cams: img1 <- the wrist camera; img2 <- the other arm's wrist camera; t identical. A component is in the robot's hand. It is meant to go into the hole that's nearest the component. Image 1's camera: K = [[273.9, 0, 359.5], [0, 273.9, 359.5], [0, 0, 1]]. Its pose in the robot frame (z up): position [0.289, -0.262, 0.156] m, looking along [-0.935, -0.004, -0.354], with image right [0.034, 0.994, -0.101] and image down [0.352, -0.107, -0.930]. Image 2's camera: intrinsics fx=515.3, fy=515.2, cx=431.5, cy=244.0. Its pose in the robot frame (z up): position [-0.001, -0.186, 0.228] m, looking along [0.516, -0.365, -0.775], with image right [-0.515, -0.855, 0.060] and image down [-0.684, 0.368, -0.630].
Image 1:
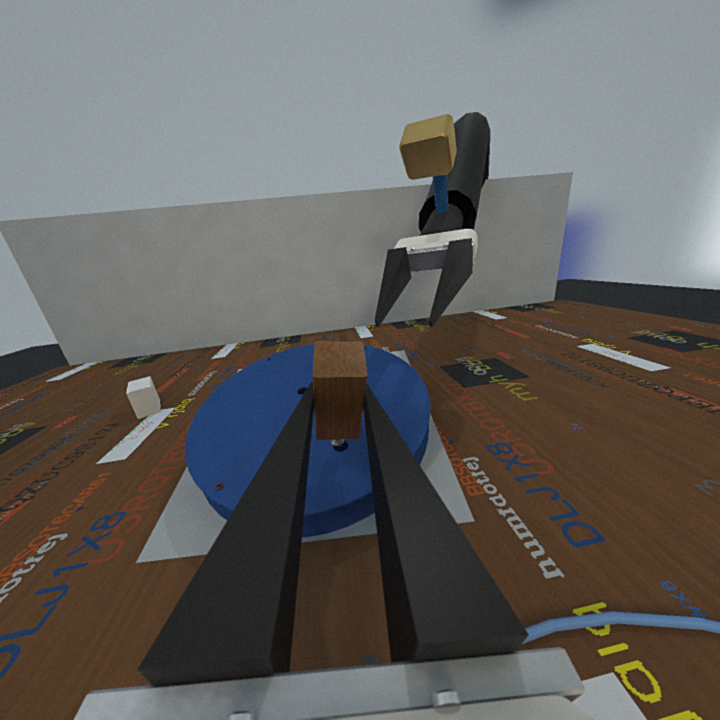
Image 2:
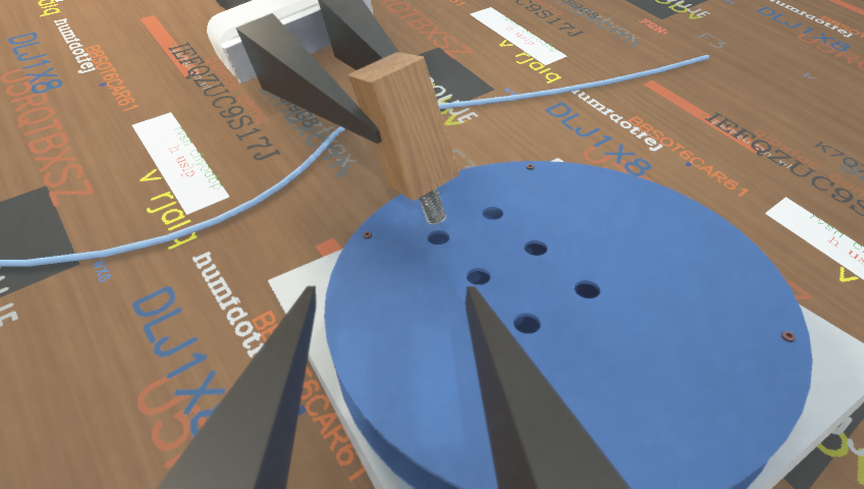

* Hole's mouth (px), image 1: (340, 445)
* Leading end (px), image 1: (337, 439)
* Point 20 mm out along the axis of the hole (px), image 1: (336, 425)
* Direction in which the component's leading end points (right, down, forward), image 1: [-0.07, 0.72, 0.69]
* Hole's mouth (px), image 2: (438, 237)
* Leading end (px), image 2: (436, 219)
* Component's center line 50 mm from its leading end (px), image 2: (404, 124)
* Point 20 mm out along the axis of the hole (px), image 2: (436, 204)
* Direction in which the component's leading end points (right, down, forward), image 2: [0.28, 0.79, 0.55]
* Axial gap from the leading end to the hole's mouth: 9.2 mm
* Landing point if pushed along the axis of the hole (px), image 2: (437, 233)
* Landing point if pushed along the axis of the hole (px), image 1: (339, 448)

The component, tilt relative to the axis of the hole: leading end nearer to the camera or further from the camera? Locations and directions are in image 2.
Nearer

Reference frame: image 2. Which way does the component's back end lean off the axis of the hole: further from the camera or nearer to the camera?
Further

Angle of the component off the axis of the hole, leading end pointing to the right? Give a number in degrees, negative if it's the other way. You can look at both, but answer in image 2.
13

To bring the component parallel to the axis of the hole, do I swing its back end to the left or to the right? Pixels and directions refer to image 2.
Right

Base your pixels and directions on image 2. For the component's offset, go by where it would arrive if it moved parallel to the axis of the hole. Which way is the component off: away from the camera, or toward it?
away

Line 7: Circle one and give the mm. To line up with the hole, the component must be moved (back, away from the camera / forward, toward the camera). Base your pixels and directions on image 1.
Back, away from the camera, 2.3 mm

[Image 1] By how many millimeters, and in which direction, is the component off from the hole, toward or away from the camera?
2.3 mm toward the camera
